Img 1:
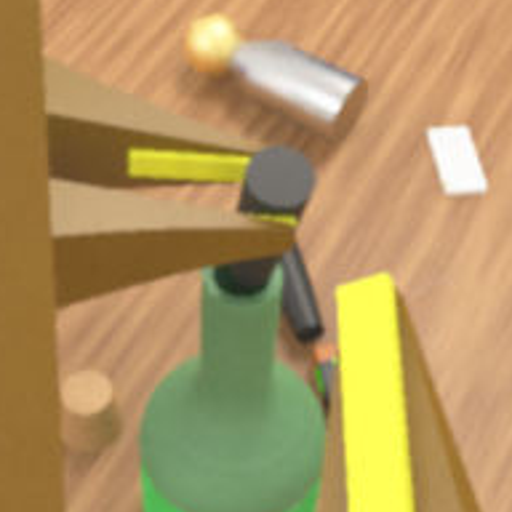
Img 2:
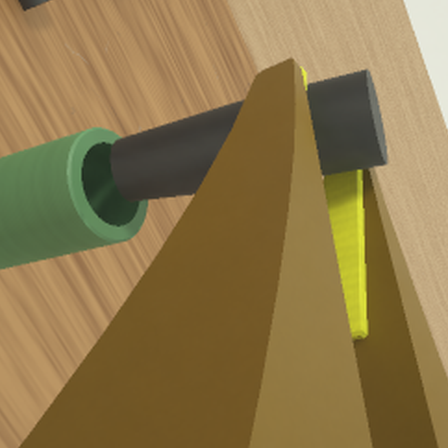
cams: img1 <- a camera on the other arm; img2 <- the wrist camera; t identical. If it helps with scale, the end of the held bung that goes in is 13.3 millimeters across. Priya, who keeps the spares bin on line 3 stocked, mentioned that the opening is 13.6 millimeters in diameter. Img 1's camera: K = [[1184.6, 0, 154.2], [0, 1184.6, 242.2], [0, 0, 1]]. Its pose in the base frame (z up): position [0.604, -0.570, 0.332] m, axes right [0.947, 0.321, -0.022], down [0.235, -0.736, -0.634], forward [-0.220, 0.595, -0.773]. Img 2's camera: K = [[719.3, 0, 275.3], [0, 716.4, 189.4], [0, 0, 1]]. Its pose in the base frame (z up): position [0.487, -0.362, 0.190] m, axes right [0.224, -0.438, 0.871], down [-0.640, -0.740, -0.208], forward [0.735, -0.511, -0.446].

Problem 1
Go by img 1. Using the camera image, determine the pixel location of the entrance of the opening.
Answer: [241, 274]

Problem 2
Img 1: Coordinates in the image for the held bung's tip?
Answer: [250, 267]

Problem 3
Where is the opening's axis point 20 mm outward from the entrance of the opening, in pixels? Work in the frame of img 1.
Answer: [245, 217]

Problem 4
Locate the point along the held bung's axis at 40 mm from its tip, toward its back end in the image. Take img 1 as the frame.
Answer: [280, 176]

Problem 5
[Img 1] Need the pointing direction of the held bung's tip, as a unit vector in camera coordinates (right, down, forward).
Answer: [-0.07, 0.46, 0.88]

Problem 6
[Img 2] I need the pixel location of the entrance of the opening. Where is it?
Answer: [112, 184]

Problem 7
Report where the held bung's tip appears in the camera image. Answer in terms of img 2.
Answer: [126, 170]

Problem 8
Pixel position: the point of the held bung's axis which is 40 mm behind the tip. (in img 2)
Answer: [376, 117]

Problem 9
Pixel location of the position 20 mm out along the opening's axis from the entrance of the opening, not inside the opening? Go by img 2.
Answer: [218, 155]

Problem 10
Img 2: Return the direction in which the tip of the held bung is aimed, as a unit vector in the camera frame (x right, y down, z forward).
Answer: [-0.95, 0.19, 0.24]

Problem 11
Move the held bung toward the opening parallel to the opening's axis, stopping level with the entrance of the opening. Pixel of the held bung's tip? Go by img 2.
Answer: [114, 173]

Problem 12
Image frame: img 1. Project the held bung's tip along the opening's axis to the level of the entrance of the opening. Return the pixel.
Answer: [250, 273]

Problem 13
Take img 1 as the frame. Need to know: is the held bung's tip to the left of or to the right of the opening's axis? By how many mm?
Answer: Right, 1.9 mm

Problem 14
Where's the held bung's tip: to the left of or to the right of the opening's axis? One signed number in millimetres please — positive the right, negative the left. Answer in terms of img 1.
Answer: 1.9

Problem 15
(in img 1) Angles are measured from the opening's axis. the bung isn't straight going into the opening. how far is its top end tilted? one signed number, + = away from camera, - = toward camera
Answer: -11°

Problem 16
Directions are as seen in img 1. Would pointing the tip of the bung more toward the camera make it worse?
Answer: No

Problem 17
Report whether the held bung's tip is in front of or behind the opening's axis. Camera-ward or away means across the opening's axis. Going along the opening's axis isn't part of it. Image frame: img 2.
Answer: Behind
